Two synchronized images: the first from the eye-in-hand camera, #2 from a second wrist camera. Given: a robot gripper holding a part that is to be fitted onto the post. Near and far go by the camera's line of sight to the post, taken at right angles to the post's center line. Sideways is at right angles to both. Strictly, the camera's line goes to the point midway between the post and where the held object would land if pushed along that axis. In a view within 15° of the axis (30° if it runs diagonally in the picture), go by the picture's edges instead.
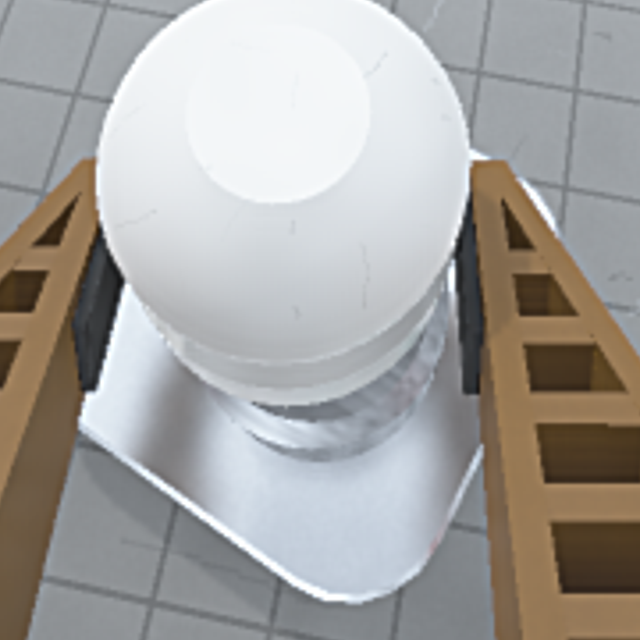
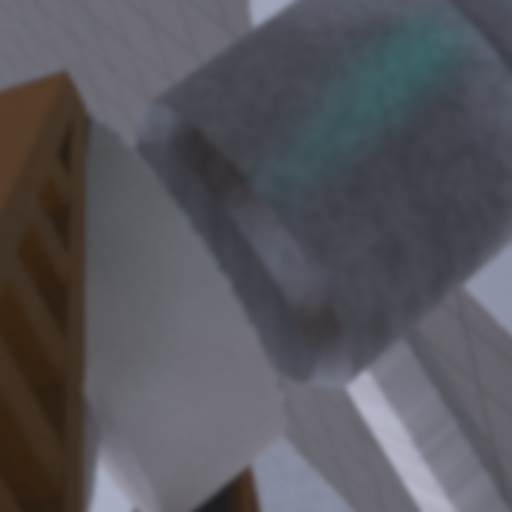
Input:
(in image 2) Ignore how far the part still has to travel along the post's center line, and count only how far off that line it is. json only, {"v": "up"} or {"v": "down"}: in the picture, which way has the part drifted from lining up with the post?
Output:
{"v": "up"}
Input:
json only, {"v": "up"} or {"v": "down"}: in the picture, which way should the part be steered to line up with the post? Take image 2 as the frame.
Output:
{"v": "down"}
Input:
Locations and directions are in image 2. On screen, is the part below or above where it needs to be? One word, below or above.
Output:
above
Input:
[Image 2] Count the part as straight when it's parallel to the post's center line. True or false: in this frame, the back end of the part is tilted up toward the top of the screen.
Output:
True
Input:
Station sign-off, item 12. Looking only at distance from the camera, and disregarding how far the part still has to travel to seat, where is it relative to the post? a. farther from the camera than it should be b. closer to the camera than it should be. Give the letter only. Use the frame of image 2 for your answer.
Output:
a
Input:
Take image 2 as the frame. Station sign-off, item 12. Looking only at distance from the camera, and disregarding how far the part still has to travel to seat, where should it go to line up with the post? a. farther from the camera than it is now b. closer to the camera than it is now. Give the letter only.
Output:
b
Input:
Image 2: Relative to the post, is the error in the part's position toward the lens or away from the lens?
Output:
Away from the lens
